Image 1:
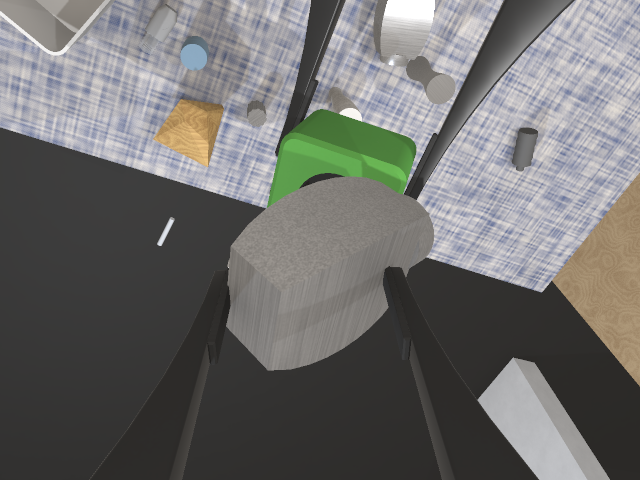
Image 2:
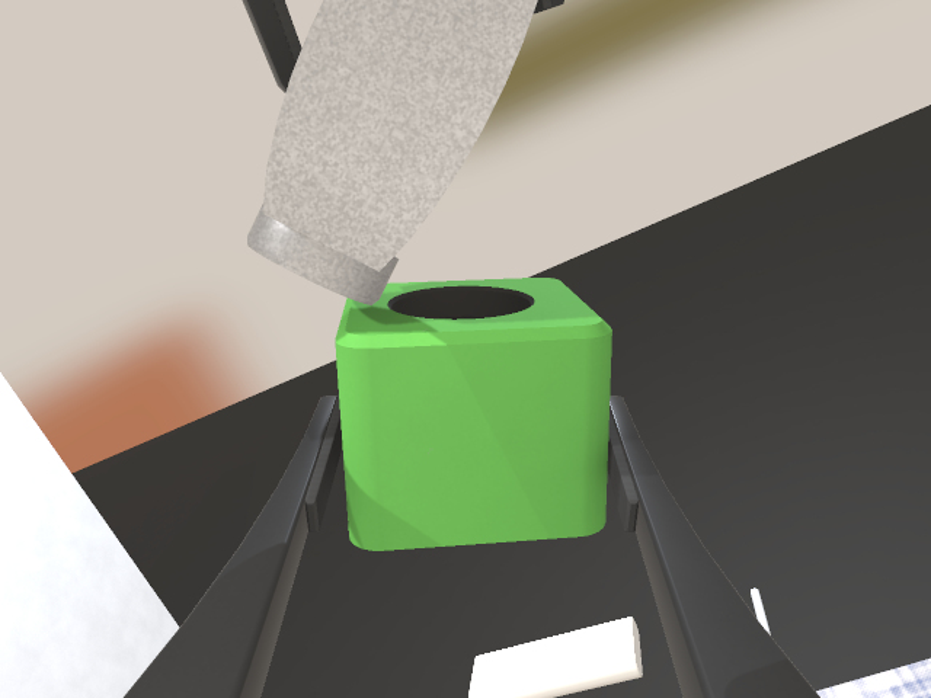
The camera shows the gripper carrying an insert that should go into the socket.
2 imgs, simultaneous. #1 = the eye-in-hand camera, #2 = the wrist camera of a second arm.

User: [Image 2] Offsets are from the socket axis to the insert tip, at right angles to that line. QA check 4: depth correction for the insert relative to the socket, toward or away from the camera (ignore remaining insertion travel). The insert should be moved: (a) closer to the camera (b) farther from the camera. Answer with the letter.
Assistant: b
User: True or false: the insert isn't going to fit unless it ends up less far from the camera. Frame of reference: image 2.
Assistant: False
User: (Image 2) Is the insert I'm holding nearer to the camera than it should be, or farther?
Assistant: It's nearer than it should be.
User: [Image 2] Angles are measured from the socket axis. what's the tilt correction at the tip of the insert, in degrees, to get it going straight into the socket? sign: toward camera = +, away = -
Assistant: -8°
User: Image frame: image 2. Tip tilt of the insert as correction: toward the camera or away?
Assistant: As correction, the tip should be tilted 8° away from the camera.
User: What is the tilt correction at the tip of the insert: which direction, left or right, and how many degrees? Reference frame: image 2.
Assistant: Right, 29°
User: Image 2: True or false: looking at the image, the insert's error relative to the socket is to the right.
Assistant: False
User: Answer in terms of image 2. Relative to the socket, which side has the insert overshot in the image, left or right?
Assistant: Left
